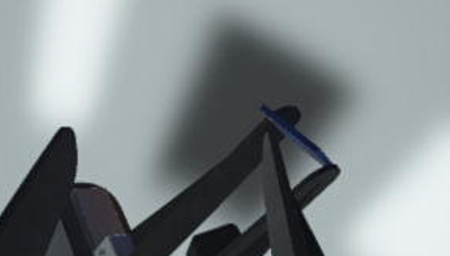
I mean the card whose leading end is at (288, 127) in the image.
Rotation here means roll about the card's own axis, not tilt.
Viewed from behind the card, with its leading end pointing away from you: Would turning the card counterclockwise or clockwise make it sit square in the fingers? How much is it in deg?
16.1° counterclockwise
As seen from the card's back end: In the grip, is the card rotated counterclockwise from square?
No
